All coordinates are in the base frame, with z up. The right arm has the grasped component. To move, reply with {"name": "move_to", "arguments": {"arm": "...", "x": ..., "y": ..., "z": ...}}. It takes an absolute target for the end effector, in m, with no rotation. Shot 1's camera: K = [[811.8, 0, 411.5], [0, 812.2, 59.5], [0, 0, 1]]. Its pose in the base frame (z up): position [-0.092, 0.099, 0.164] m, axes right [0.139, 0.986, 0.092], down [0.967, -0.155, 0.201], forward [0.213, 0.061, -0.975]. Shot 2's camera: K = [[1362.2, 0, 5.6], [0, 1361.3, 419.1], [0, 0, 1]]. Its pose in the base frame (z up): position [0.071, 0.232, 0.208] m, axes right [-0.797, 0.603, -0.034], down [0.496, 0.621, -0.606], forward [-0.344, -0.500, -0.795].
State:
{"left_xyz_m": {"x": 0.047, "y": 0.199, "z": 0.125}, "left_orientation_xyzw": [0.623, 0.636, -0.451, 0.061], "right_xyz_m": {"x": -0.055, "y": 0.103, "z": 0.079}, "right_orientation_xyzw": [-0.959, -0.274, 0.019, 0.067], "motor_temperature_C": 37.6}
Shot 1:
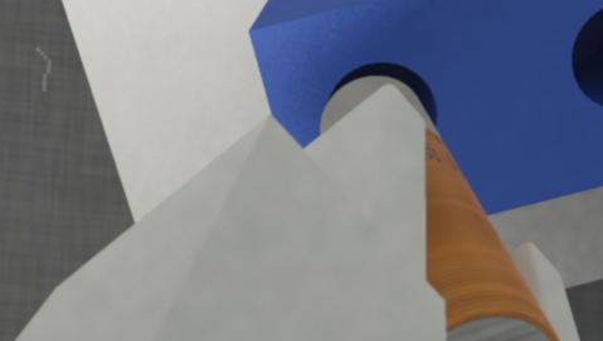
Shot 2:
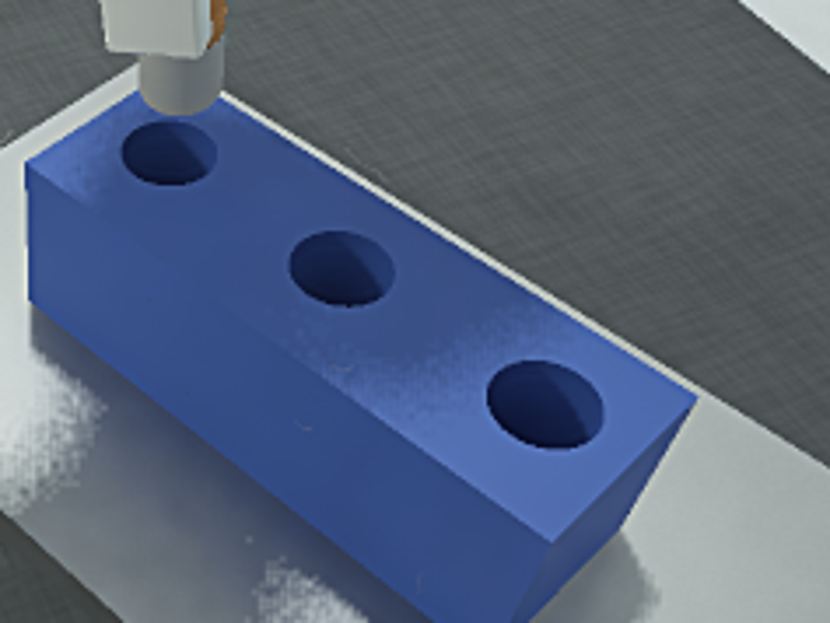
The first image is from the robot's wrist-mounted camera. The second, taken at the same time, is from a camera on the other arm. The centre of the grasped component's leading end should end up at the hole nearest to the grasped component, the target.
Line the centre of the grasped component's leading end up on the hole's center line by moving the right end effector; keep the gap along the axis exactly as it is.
{"name": "move_to", "arguments": {"arm": "right", "x": -0.052, "y": 0.105, "z": 0.079}}
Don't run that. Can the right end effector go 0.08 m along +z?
{"name": "move_to", "arguments": {"arm": "right", "x": -0.055, "y": 0.103, "z": 0.159}}
